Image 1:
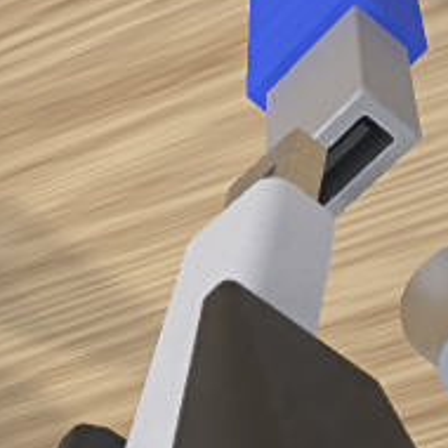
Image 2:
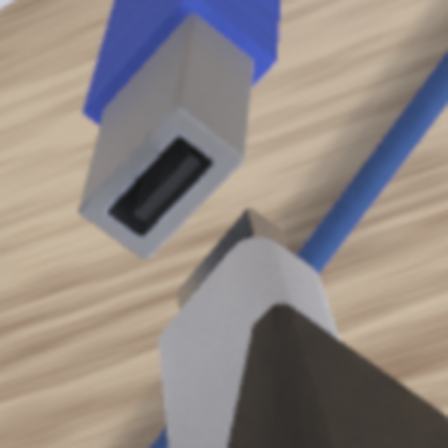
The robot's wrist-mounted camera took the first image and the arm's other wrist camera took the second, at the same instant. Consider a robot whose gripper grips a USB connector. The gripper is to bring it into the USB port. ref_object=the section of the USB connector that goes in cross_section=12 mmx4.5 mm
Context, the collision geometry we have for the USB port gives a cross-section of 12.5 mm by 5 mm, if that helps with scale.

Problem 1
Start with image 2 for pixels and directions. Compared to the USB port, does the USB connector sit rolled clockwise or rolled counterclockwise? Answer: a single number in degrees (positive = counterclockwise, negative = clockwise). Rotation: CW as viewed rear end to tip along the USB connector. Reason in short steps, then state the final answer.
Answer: Across its tip, its midline runs from (192, 303) to (265, 217)
Matched to the USB port, that would run from (191, 302) to (266, 217)
So it's rolled about 1° counterclockwise
Answer: +1

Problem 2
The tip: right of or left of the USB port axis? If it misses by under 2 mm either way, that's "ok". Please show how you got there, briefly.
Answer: Tip at (228, 260), USB port at (160, 187)
Gap along the axis ≈ 8.3 mm
Pushed straight in, it lands at (232, 218)
Its miss has a component of 76.5 px right
Scale that way ≈ 9.52 px/mm
Offset = 76.5 / 9.52 = 8.0 mm
Answer: Right

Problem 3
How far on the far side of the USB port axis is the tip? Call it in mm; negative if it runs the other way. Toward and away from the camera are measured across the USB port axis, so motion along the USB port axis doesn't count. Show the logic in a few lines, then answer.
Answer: Image 2: tip at (228, 260), USB port at (160, 187)
Image 1: tip at (277, 168), USB port at (342, 161)
Let g be the gap along the axis, d the offset away from image 2's camera, and s the offset to the right in image 2
s ≈ 8.0 mm
In image 2 it looks 6.0 mm out along the axis: 0.5 g + 0.86 d - 0.04 s = 6.0
In image 1 it looks 0.1 mm out along the axis: 0.49 g - 0.84 d - 0.23 s = 0.1
Solving: g = 8.3 mm, d = 2.5 mm
Answer: +2.5

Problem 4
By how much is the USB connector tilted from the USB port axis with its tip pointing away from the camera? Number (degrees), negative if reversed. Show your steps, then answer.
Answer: Tip at (228, 260)
10 mm back along its center line: (237, 304)
If it were straight, that would be at (222, 316)
The difference has a component of 12.2 px closer to the camera
At about 8.6 px/mm, that's 12.2 / 8.6 = 1.4 mm
Its rear end leans asin(1.4 / 10) = 8° that way, so its tip points farther from the camera
Answer: +8

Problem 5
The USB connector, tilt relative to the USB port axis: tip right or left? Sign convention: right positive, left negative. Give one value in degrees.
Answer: -7

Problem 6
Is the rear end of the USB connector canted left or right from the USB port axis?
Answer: Right
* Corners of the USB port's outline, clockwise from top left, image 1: (290, 184), (364, 112), (396, 138), (321, 209)
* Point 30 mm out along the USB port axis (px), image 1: (353, 311)
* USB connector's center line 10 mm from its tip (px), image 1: (263, 224)
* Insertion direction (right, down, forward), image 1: [0.03, -0.57, 0.82]
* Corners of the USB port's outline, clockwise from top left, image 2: (178, 133), (216, 162), (142, 239), (104, 212)
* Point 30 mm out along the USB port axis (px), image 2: (129, 354)
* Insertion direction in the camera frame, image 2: [0.03, -0.57, 0.82]
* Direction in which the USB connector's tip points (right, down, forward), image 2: [-0.11, -0.46, 0.88]
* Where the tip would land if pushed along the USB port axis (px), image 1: (277, 132)
